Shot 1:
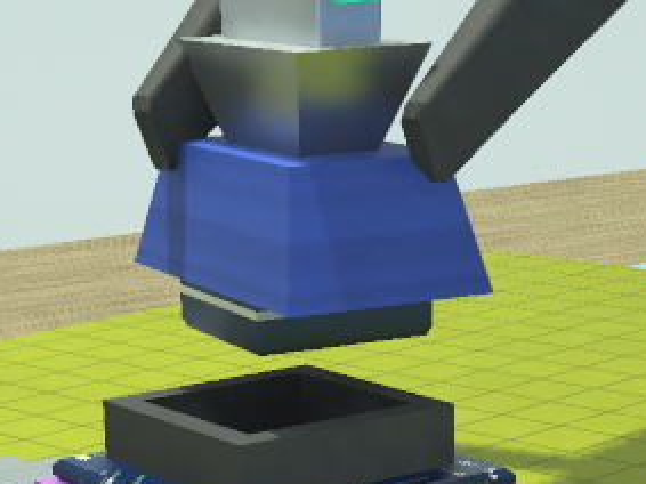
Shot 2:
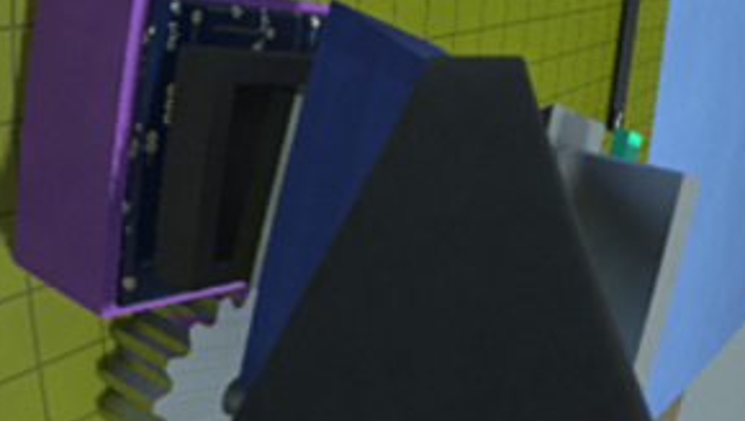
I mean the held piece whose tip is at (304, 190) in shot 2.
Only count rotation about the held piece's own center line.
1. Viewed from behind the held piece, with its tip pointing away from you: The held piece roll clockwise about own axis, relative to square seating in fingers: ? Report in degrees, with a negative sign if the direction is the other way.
32
